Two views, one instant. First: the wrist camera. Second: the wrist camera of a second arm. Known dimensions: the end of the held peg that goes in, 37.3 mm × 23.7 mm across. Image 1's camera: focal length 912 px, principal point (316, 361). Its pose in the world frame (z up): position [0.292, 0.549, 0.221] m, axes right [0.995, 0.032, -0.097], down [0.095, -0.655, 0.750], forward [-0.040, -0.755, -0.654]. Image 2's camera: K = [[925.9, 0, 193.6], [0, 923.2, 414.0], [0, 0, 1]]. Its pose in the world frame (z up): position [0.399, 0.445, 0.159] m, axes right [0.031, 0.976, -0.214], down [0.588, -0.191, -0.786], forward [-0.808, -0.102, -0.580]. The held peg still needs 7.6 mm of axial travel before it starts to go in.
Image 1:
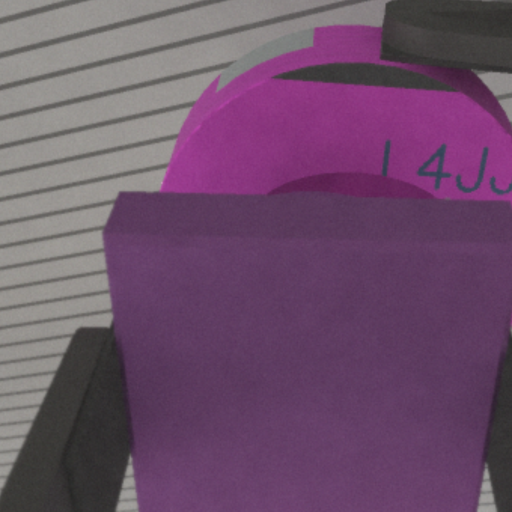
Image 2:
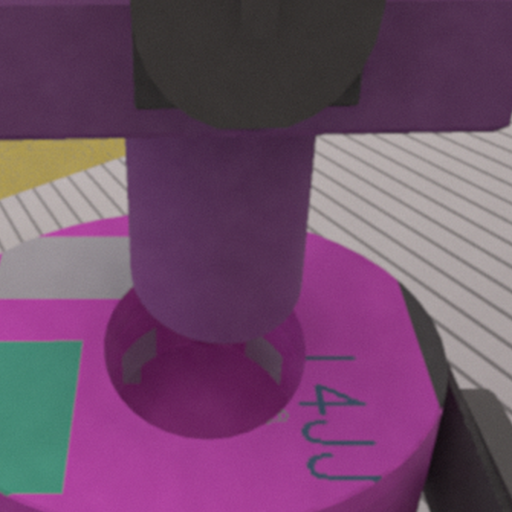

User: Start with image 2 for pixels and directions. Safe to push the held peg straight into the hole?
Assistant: No. Turn the held peg 3° clockwise, as seen from its back end. Move the held peg 7 mm toward the camera. Then slide it straight in.
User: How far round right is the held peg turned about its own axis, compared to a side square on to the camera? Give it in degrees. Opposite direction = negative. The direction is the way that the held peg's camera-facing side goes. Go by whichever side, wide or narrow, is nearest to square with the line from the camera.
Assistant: 5
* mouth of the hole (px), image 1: (352, 241)
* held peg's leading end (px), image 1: (313, 252)
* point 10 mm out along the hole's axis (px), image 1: (354, 269)
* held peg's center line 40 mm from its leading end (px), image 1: (310, 392)
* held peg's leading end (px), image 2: (215, 264)
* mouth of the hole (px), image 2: (204, 339)
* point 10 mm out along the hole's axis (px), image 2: (205, 278)
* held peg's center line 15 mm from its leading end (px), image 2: (218, 164)
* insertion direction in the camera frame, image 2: [-0.01, 0.76, 0.65]
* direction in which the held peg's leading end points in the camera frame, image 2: [-0.01, 0.76, 0.65]
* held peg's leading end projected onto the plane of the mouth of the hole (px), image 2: (214, 310)
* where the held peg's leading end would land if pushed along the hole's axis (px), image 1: (314, 231)
